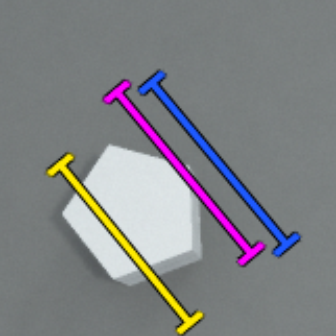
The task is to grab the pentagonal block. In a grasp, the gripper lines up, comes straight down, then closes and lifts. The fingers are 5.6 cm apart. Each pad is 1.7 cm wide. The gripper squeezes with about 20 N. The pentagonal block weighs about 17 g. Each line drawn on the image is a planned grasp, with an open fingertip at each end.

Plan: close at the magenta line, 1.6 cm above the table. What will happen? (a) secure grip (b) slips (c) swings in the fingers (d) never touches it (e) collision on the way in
b
